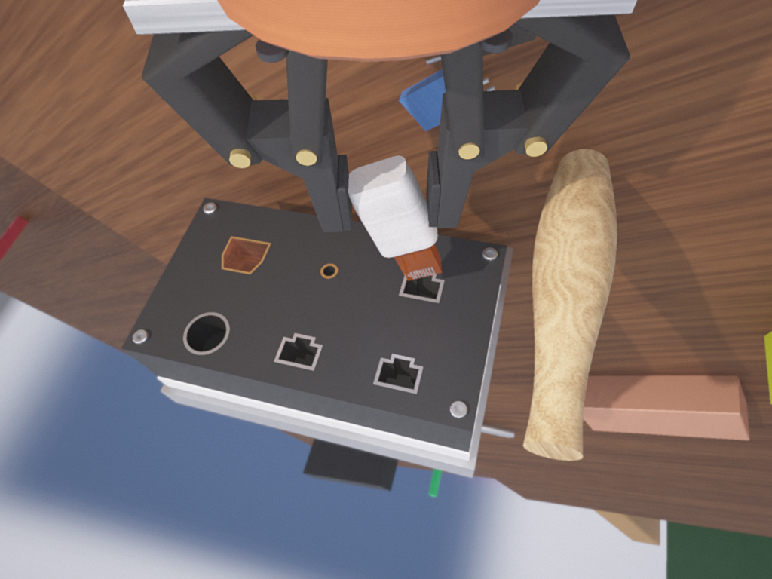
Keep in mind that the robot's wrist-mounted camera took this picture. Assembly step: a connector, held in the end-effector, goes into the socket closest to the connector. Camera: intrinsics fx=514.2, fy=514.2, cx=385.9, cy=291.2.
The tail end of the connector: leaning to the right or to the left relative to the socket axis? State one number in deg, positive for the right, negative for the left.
-16
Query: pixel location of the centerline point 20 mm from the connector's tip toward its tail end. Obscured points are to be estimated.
[403, 229]
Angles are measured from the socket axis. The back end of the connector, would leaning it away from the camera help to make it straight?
No
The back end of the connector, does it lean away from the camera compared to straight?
Yes
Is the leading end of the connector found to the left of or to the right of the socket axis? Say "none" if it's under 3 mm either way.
none
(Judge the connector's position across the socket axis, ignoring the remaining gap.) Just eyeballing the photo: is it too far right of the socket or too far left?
It's too far right.
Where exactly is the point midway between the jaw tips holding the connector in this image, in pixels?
[389, 212]
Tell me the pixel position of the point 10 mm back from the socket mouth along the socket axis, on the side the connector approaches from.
[420, 272]
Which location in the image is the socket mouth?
[421, 287]
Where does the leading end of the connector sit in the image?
[424, 269]
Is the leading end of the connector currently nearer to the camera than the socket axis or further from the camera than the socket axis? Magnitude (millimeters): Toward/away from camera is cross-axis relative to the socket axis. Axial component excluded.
2.0 mm nearer
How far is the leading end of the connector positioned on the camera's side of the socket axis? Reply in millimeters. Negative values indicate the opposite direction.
2.0
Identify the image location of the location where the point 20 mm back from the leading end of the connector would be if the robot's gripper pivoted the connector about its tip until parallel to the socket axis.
[422, 233]
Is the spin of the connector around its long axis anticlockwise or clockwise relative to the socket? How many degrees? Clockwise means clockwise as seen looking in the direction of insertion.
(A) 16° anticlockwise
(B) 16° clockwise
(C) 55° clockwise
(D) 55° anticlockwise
A
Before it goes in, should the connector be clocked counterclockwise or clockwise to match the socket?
clockwise
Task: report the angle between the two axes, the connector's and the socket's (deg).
18
